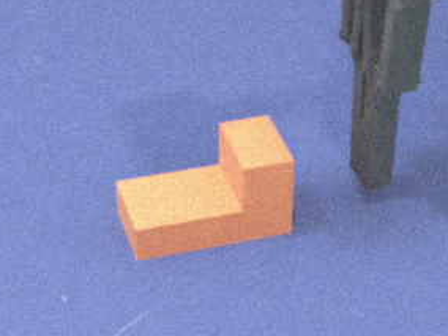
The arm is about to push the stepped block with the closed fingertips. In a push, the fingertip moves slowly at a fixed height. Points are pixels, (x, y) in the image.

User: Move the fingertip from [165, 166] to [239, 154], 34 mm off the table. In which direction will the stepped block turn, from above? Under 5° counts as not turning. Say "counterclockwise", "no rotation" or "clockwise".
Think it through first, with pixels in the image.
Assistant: In the image, it goes mostly right.
The center of mass is at [219, 194]. Projected to the push's height, it's at [219, 158].
The push's line passes through the center of mass.
Pushing right, through the center of mass, slides it with almost no turn.
Answer: no rotation
